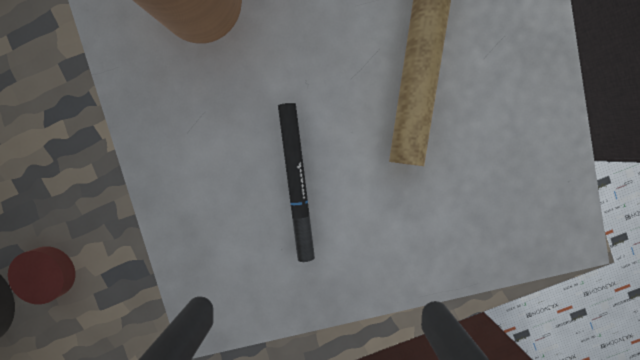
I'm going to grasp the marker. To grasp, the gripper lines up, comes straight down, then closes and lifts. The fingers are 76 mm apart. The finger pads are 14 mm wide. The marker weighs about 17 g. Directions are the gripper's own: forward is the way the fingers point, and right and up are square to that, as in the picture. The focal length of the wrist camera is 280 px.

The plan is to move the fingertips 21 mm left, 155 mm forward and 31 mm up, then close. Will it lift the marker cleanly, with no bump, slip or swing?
Yes.

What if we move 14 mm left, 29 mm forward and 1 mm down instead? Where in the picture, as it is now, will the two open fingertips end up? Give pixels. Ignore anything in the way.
(209, 278) and (368, 282)

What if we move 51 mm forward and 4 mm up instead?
(250, 253) and (387, 255)
